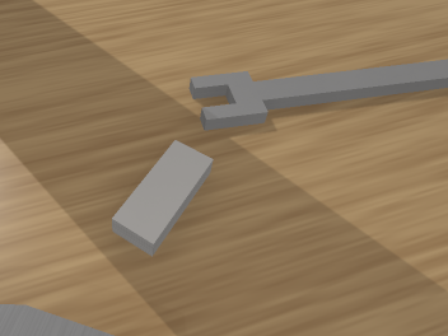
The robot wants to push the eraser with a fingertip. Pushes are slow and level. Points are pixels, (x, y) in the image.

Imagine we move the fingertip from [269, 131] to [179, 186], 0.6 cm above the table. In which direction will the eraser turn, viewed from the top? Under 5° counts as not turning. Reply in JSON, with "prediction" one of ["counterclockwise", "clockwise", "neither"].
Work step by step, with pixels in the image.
In the image, it goes mostly left.
The center of mass is at [164, 194].
The push's line passes through the center of mass.
Pushing left, through the center of mass, slides it with almost no turn.
Answer: {"prediction": "neither"}
